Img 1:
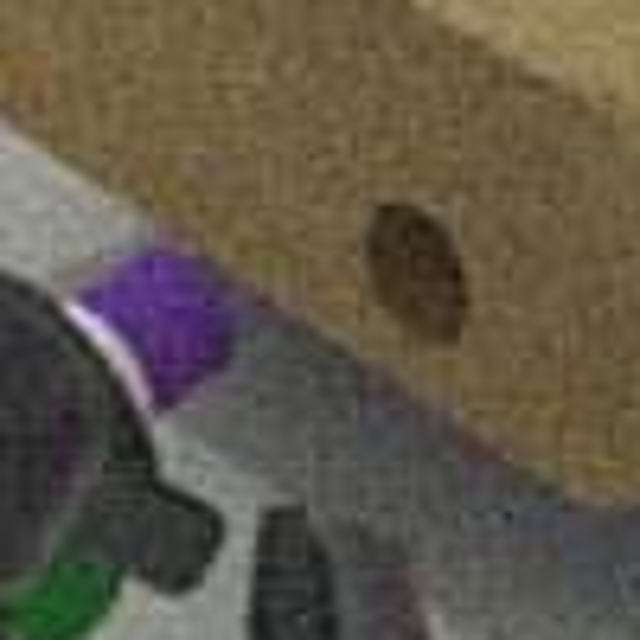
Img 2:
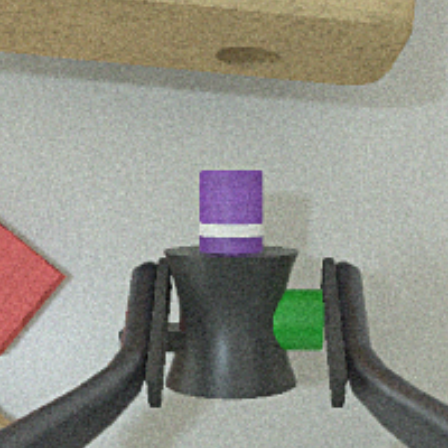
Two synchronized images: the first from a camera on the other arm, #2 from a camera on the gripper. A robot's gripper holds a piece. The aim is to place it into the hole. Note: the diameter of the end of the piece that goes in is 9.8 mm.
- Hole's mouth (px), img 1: (415, 277)
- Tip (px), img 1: (188, 306)
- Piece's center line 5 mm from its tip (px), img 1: (132, 345)
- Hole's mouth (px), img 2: (249, 58)
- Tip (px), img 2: (231, 170)
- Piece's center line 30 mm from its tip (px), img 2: (231, 363)
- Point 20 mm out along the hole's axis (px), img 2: (237, 183)
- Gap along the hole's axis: 19 mm
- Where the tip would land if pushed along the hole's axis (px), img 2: (243, 48)
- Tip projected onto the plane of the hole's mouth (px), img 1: (407, 216)
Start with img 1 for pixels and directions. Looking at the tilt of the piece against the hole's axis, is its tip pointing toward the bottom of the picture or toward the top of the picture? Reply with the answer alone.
Up
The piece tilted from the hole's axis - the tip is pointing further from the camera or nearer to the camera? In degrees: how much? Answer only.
Nearer, 3°
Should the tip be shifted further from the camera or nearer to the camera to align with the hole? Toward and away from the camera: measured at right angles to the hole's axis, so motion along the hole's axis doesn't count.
Further
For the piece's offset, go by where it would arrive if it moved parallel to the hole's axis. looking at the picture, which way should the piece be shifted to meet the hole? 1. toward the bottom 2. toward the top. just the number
1
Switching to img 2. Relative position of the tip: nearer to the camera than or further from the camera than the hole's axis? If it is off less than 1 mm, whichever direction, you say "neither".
Nearer
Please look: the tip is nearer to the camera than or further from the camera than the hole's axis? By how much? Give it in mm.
Nearer, 4 mm
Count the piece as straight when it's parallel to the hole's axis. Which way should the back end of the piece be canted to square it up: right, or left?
It should be canted left.
